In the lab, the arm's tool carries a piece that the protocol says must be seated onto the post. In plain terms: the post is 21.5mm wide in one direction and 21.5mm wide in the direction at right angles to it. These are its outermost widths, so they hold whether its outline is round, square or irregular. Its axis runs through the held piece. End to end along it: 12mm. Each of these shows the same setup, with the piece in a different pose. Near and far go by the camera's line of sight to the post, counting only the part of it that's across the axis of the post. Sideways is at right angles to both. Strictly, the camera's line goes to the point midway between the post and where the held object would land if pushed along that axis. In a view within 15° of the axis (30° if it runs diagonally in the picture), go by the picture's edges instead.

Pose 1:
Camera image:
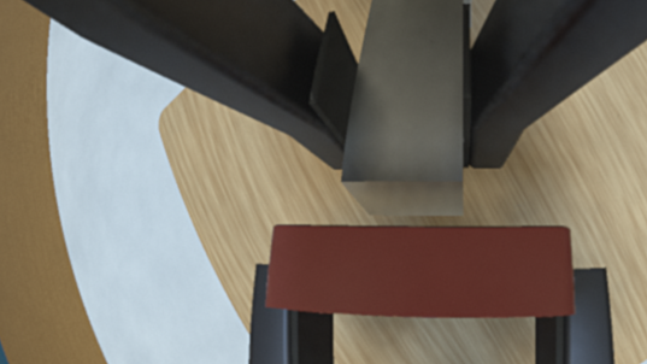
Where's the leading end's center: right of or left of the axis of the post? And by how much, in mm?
Right, 4.0 mm

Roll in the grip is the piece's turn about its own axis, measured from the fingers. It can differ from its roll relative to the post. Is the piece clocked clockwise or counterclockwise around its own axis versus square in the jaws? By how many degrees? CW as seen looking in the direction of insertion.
0 degrees

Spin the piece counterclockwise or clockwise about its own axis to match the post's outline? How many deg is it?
0 degrees

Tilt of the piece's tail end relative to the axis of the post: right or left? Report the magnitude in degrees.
0 degrees
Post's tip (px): [408, 200]
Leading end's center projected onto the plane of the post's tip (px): [429, 195]
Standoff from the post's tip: 11.1 mm

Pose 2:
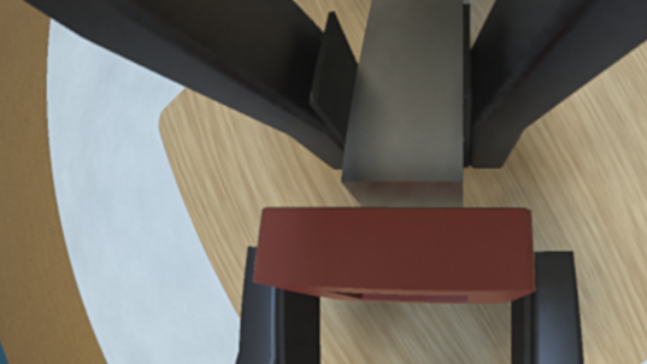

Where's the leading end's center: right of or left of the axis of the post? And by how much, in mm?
0.0 mm

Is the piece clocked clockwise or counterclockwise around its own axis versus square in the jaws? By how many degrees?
0 degrees

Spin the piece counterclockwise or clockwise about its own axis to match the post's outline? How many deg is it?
0 degrees

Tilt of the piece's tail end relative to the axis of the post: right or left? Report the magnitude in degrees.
0 degrees
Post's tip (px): [408, 200]
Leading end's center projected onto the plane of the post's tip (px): [408, 200]
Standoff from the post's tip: 7.6 mm

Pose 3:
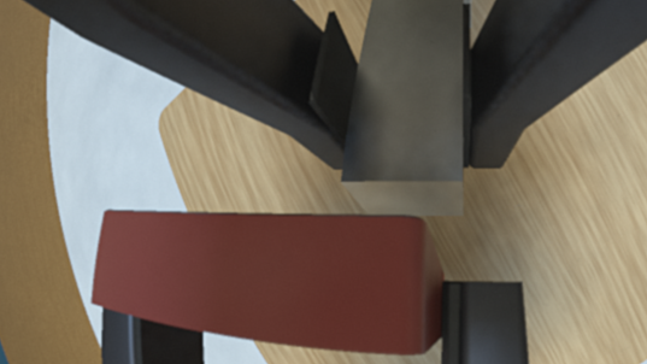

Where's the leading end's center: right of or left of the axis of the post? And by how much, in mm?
Left, 18.3 mm

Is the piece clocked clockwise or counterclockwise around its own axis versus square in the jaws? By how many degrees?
Counterclockwise, 5 degrees

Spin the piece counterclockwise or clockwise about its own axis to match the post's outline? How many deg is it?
Counterclockwise, 1 degree

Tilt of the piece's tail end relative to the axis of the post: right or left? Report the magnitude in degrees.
0 degrees
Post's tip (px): [408, 200]
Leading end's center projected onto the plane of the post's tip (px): [308, 161]
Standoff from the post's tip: 14.3 mm

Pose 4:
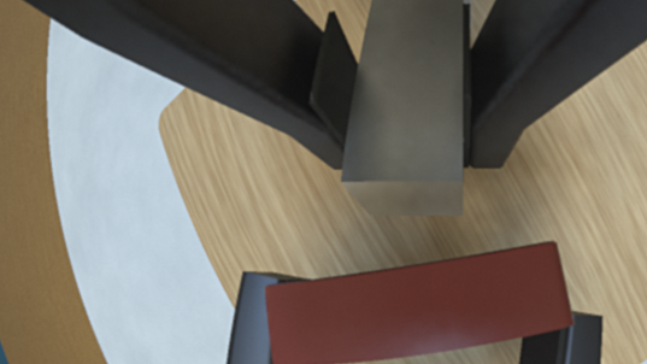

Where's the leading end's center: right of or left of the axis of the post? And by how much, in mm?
Right, 2.6 mm

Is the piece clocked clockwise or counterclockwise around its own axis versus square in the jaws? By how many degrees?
Counterclockwise, 11 degrees

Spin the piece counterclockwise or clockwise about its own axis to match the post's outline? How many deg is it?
Counterclockwise, 1 degree

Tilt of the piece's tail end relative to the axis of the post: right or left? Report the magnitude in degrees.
Right, 10 degrees
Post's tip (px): [408, 200]
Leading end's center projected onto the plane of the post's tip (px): [422, 197]
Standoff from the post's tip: 16.0 mm

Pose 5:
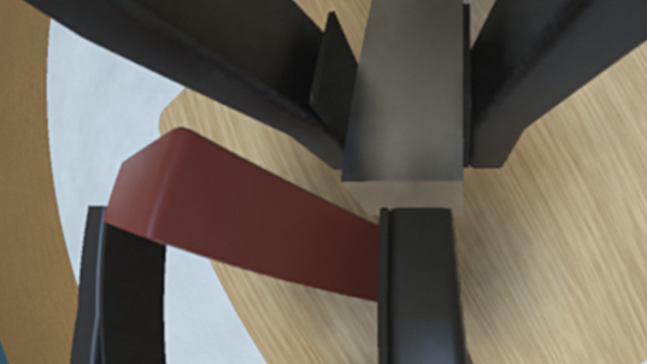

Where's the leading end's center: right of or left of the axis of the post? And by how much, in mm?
Left, 29.9 mm

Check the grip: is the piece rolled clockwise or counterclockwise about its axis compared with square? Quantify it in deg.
Counterclockwise, 28 degrees

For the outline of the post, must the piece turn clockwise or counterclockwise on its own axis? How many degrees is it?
Clockwise, 28 degrees

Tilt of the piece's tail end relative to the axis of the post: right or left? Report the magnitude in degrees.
Left, 9 degrees
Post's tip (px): [408, 200]
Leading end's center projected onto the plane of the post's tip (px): [252, 170]
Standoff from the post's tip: 5.2 mm

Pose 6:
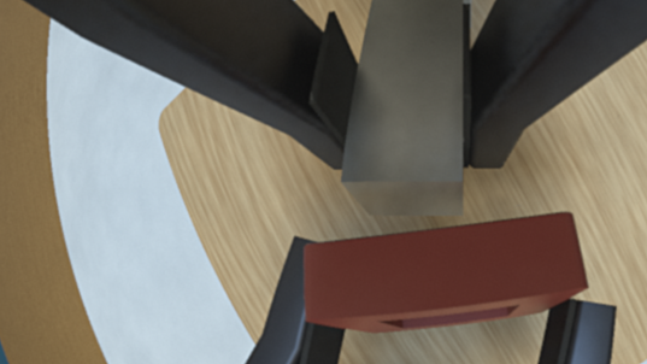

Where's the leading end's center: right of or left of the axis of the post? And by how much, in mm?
Right, 7.5 mm

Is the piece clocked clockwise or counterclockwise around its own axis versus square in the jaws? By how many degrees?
Counterclockwise, 1 degree

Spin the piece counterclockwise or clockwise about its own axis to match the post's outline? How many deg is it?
Clockwise, 1 degree

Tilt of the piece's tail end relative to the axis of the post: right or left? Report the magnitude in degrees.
Right, 7 degrees
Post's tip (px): [408, 200]
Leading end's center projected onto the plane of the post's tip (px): [446, 204]
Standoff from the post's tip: 11.5 mm

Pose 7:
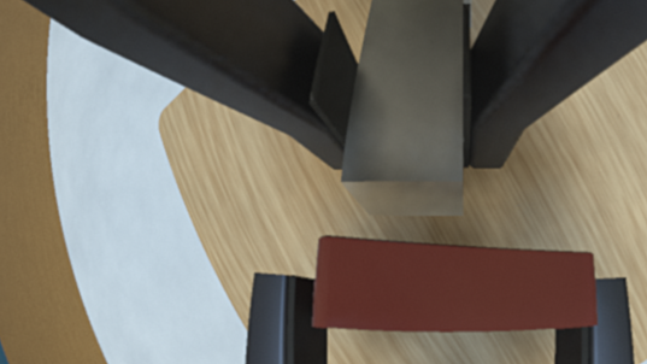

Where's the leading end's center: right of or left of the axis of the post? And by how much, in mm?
Right, 6.0 mm

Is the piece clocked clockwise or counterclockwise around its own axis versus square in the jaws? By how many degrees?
Clockwise, 17 degrees

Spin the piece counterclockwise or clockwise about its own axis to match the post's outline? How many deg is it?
Counterclockwise, 18 degrees

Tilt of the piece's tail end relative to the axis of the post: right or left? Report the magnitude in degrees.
0 degrees
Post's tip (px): [408, 200]
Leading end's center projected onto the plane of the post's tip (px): [439, 199]
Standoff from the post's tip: 13.0 mm

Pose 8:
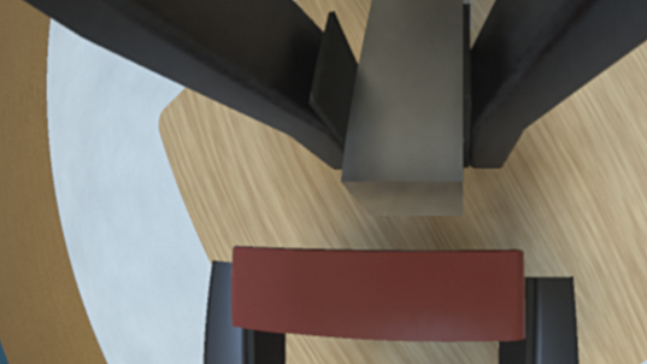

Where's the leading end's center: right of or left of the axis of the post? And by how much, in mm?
Left, 2.8 mm

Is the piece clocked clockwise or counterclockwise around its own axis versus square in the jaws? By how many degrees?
Counterclockwise, 9 degrees

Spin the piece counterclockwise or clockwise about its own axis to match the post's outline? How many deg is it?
Counterclockwise, 1 degree

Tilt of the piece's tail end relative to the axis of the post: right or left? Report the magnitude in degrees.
Right, 2 degrees
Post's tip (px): [408, 200]
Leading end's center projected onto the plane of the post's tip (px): [394, 194]
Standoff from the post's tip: 11.8 mm
